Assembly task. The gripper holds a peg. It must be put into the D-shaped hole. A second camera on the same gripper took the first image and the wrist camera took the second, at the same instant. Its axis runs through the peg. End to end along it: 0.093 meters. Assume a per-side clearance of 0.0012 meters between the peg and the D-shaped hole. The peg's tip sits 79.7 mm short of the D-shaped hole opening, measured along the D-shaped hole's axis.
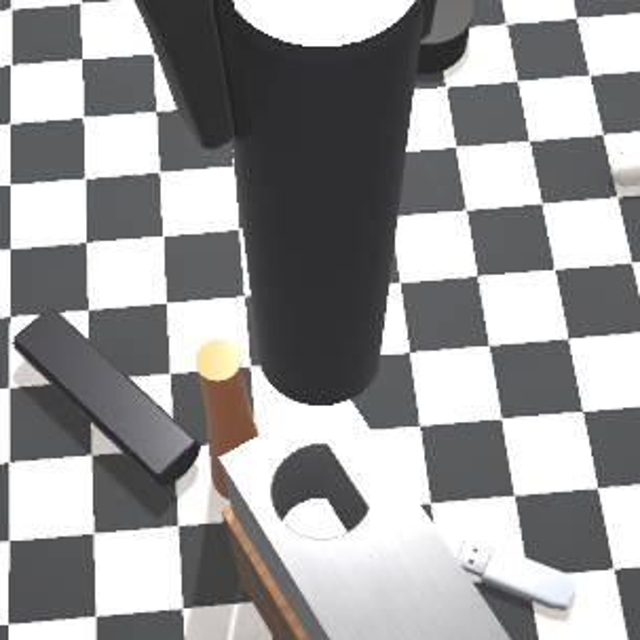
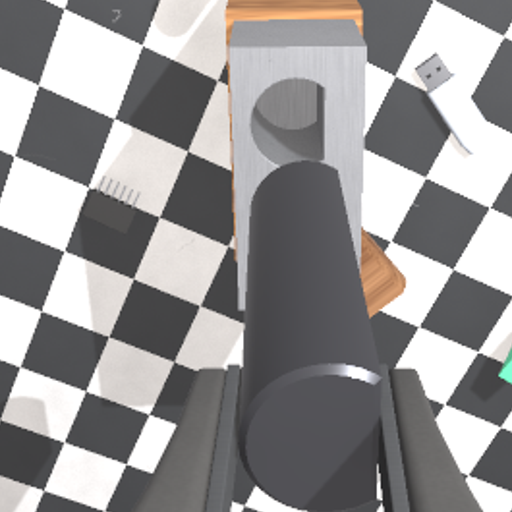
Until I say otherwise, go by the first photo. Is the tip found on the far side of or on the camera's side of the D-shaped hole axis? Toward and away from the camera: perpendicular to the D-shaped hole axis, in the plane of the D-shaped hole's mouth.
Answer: Far side
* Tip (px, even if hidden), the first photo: [320, 350]
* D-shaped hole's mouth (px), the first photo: [321, 490]
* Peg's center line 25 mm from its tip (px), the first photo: [320, 284]
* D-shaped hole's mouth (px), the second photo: [296, 125]
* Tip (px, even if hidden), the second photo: [305, 213]
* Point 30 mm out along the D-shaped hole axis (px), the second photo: [298, 154]
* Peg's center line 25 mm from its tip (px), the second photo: [309, 255]
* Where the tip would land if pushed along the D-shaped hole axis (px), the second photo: [296, 121]
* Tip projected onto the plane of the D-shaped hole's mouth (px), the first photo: [319, 487]
